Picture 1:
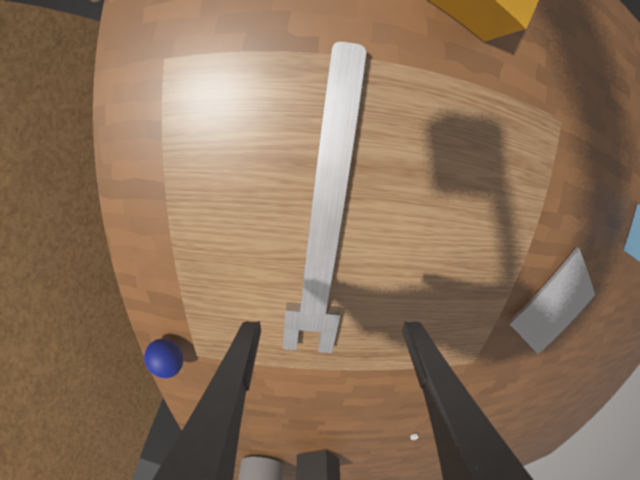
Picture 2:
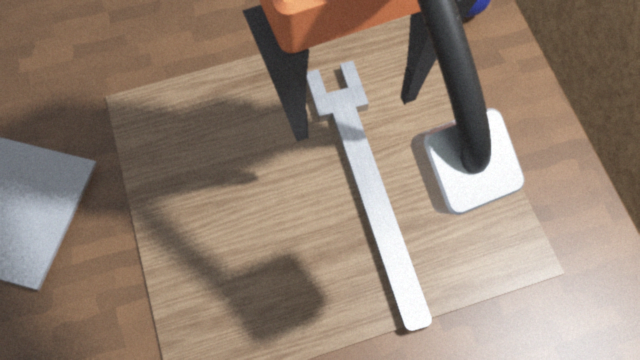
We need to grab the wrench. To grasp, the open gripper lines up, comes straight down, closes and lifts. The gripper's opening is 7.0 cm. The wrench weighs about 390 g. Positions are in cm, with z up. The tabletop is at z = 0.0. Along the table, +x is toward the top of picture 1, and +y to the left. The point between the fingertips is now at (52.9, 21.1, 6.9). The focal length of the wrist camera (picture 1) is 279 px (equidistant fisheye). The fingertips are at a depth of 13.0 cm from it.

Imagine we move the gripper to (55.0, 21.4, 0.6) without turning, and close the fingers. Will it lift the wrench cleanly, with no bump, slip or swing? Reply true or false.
true

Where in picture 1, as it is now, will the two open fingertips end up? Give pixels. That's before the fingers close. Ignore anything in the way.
(270, 234) and (378, 236)

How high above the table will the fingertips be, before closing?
0.6 cm
